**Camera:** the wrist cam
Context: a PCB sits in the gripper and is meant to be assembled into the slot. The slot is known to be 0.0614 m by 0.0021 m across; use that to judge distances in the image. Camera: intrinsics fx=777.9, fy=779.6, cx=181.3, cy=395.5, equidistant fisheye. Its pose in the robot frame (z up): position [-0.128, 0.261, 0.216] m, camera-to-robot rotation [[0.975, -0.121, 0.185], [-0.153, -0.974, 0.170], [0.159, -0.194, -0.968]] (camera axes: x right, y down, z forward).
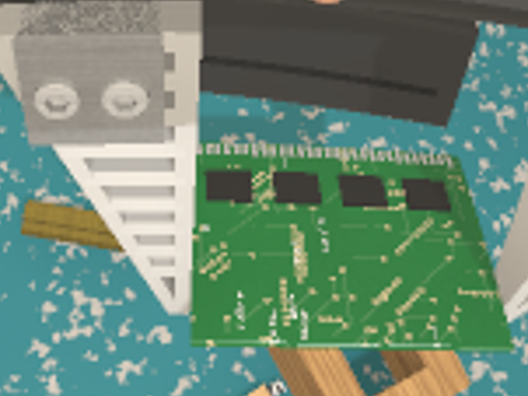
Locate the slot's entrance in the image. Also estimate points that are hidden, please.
(311, 72)
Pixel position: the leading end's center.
(327, 148)
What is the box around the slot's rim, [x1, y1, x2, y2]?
[182, 53, 436, 96]
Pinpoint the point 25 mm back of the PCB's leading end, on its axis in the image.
(342, 232)
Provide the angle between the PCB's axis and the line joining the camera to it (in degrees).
43
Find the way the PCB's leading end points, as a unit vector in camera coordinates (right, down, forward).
[0.00, -0.87, 0.50]
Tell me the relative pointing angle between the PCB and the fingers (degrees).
90
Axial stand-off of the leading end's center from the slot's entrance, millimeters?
20.1 mm
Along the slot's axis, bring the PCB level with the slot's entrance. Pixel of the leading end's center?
(324, 97)
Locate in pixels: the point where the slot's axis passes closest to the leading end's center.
(313, 122)
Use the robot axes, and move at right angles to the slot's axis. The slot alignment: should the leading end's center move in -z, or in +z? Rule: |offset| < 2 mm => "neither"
+z
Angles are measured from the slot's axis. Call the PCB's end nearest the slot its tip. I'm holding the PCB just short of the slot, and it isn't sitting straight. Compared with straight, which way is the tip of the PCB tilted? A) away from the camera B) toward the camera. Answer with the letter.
B
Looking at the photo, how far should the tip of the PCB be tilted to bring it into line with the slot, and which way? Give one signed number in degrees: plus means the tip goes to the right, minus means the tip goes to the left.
5°
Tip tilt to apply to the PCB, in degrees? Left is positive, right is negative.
-5°
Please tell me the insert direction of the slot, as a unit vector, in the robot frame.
[0.30, 0.89, -0.34]
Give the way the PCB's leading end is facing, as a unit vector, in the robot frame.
[0.20, 0.93, -0.32]
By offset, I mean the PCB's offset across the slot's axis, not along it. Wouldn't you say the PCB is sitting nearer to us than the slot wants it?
No
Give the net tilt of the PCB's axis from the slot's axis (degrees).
6
